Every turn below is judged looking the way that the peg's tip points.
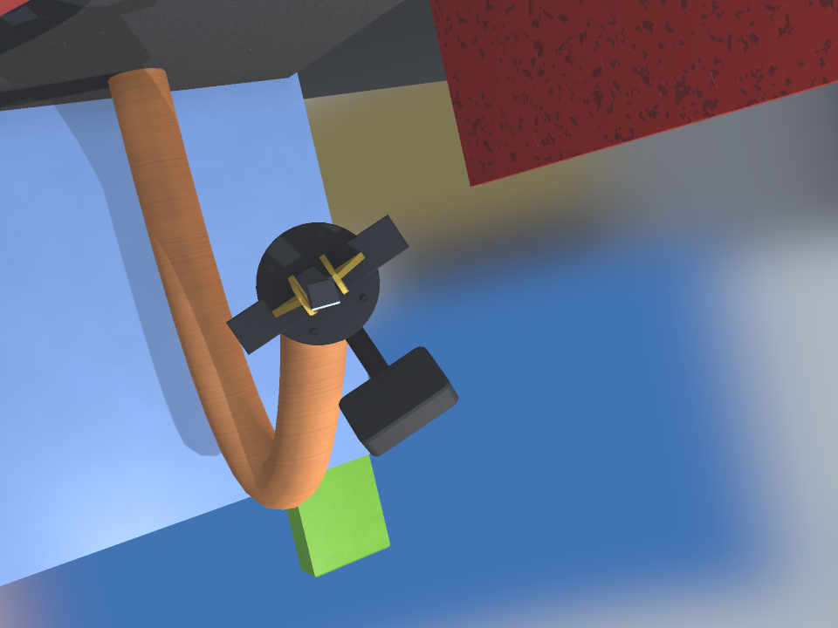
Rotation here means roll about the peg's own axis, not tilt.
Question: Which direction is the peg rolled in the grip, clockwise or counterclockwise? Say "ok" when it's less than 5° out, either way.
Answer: counterclockwise

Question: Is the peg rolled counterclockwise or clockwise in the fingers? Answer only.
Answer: counterclockwise

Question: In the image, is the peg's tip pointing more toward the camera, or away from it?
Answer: toward
